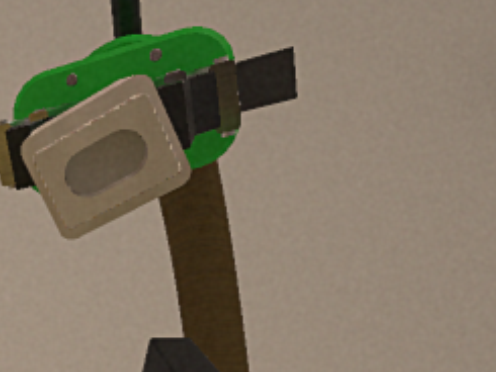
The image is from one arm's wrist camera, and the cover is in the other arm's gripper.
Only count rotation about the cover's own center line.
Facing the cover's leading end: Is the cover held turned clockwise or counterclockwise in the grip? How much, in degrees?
counterclockwise, 15 degrees
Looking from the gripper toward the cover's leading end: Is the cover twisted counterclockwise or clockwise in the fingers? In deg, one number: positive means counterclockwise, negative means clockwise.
-15
